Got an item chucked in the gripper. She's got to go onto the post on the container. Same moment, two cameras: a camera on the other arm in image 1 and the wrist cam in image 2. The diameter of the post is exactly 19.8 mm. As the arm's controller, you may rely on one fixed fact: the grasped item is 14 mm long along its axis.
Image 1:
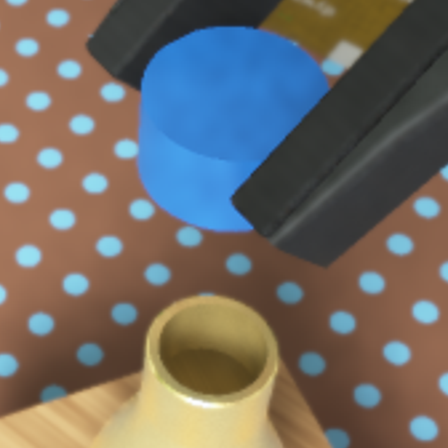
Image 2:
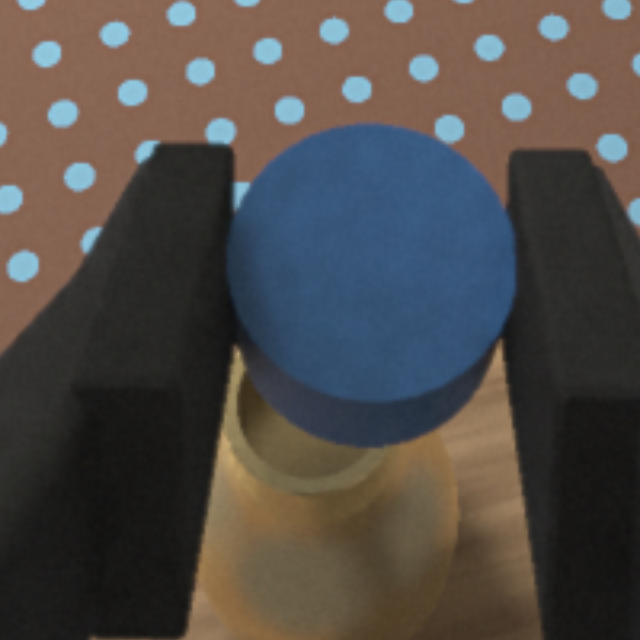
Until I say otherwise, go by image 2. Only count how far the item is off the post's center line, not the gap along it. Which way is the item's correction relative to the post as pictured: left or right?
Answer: Left

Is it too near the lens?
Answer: Yes
